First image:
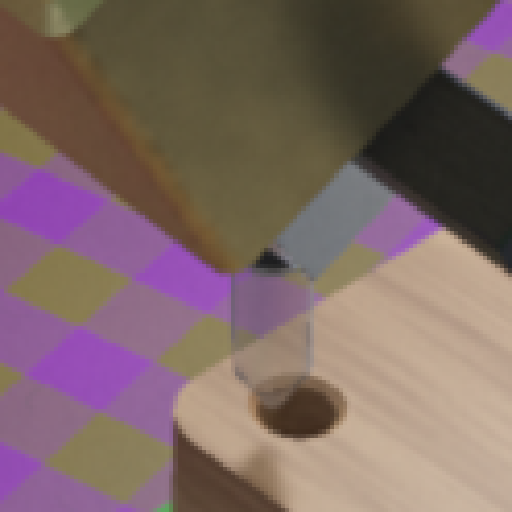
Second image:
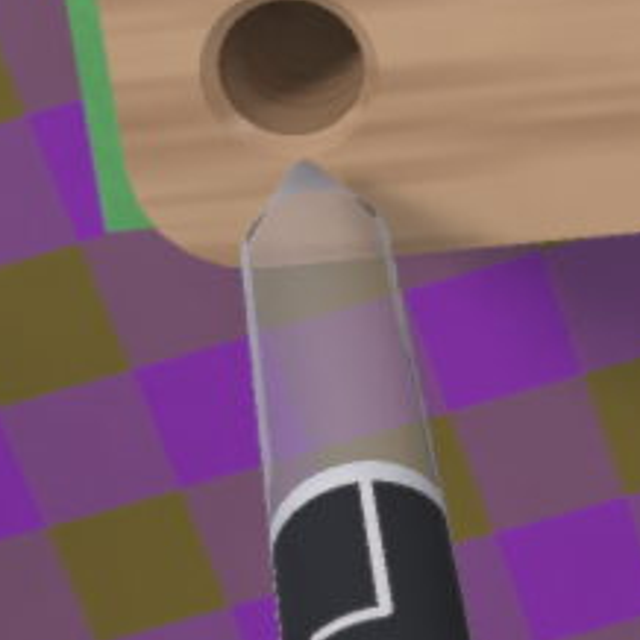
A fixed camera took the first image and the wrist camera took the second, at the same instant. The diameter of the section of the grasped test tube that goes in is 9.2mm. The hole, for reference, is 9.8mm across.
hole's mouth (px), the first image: x=297, y=405
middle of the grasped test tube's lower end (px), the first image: x=271, y=399
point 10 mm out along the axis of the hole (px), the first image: x=301, y=342
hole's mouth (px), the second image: x=289, y=73
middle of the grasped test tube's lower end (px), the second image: x=304, y=175
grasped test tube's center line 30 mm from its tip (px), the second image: x=354, y=501
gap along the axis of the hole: 4.6 mm
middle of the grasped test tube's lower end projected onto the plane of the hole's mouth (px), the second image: x=311, y=146
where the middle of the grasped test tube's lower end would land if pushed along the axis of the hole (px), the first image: x=270, y=428

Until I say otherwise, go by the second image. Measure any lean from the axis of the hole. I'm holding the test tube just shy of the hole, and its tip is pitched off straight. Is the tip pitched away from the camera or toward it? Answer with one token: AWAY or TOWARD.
TOWARD

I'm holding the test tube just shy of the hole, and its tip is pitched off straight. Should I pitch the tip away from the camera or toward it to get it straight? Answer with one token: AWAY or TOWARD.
AWAY

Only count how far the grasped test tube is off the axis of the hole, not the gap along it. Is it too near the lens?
No

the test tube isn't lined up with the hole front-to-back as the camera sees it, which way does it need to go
forward, toward the camera

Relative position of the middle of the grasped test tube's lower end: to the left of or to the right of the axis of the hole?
right

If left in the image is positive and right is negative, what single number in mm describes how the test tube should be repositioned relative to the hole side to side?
+2.8 mm

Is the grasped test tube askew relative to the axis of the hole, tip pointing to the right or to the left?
left

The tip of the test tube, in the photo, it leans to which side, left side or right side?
left
